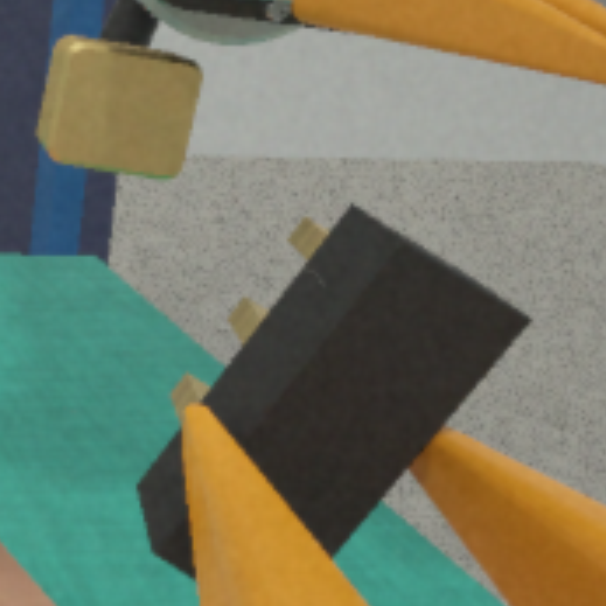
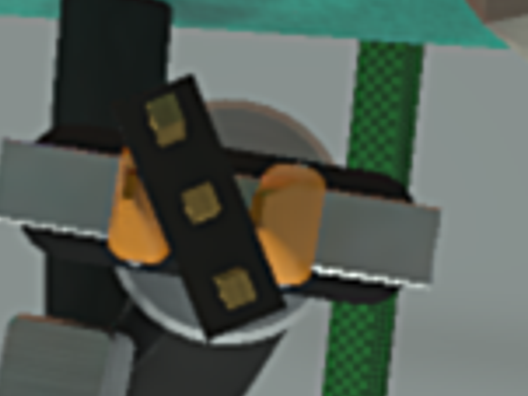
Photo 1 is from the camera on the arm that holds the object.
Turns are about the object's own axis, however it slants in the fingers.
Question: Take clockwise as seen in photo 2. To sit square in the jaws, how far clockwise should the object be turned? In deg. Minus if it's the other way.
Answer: 31
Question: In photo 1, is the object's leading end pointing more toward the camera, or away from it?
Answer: Away
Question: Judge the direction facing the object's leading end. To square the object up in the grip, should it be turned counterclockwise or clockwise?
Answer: Clockwise
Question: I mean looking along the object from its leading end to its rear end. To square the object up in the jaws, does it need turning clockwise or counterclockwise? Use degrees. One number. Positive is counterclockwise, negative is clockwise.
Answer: -31
